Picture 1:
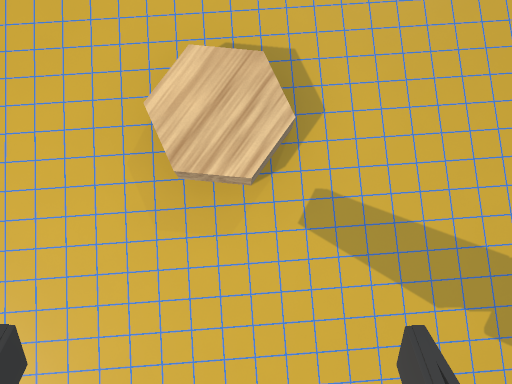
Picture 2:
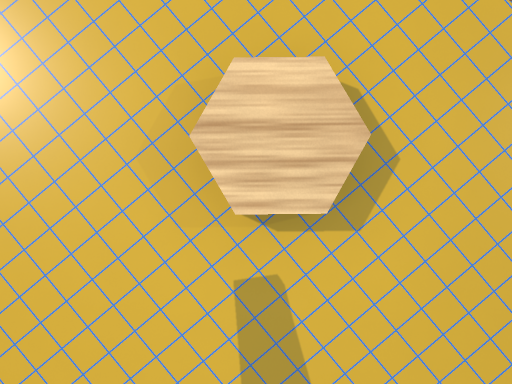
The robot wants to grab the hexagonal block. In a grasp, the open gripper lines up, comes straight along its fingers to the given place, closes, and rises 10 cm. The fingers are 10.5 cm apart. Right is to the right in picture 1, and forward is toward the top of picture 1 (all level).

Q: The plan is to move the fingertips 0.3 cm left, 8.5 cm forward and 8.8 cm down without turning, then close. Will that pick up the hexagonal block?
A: No
